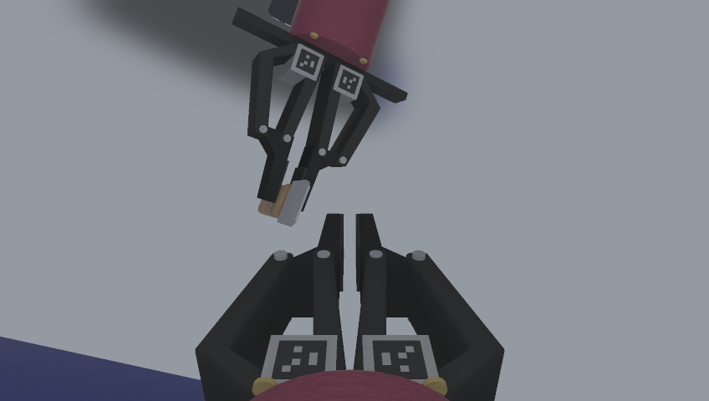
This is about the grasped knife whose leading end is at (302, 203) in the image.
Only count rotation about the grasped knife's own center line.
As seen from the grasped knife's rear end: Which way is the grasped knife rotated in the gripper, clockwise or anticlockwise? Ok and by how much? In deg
Anticlockwise, 4 deg

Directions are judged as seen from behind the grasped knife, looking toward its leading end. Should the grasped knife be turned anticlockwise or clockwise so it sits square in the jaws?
Clockwise
